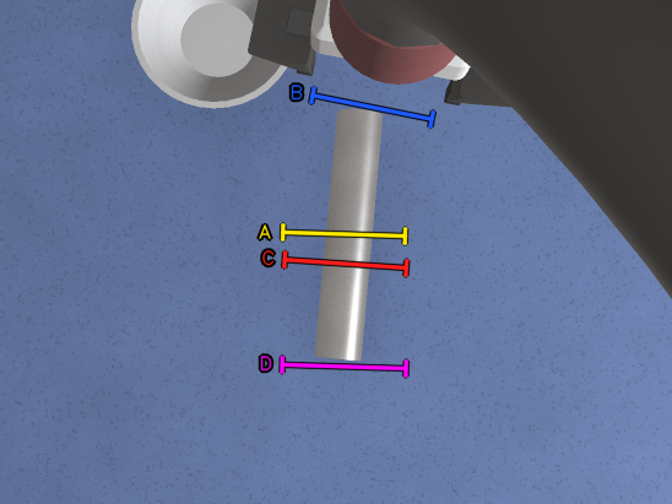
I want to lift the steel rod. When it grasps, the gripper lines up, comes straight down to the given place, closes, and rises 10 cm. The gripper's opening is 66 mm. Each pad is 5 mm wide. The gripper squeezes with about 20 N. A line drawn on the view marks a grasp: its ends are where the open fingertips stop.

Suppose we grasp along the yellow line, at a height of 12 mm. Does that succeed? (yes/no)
yes
